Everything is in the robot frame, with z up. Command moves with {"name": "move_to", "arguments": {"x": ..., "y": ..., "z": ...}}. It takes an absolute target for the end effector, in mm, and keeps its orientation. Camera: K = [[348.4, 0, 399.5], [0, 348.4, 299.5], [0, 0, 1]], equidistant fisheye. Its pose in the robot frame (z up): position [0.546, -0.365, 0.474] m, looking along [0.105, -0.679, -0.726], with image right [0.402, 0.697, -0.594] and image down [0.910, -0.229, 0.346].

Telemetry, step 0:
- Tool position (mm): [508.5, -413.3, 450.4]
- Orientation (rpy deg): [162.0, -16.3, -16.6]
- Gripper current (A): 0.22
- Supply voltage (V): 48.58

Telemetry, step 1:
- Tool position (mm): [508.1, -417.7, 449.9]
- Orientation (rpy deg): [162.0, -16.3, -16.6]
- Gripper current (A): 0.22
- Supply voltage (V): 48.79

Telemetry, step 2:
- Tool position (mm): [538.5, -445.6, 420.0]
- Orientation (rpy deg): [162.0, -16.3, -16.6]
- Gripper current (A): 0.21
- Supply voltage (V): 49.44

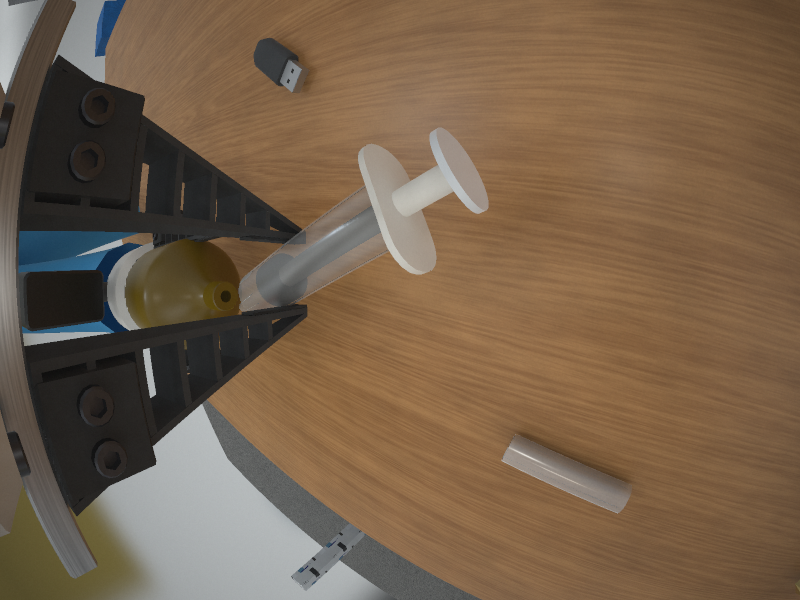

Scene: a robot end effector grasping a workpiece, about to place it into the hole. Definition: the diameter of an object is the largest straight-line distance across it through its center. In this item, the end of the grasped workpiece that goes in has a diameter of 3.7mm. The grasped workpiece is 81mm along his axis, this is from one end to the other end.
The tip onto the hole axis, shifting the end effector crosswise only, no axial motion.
{"name": "move_to", "arguments": {"x": 536.8, "y": -445.3, "z": 415.9}}
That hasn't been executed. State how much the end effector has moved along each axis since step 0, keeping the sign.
[30.0, -32.3, -30.4]
